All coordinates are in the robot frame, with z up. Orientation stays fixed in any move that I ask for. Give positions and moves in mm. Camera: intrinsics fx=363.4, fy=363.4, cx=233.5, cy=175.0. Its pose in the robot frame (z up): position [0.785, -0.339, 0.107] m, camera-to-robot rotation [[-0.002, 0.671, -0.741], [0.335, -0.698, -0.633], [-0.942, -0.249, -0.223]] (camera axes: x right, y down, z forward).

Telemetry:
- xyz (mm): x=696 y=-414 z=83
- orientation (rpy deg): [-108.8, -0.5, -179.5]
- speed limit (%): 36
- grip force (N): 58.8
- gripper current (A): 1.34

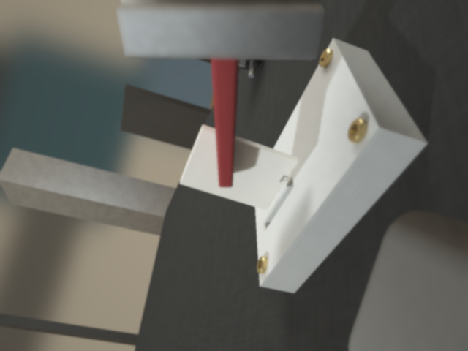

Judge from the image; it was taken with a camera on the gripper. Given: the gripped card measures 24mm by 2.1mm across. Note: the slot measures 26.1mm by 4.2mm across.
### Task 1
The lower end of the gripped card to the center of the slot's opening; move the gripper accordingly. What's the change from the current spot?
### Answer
x=-6 y=-15 z=-6

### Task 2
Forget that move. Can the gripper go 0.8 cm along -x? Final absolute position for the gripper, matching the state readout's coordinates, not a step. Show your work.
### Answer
Now at x=696 y=-414 z=83
Move by x=-8 y=0 z=0
x: 696 - 8 = 688
y: -414 + 0 = -414
z: 83 + 0 = 83
Answer: x=688 y=-414 z=83
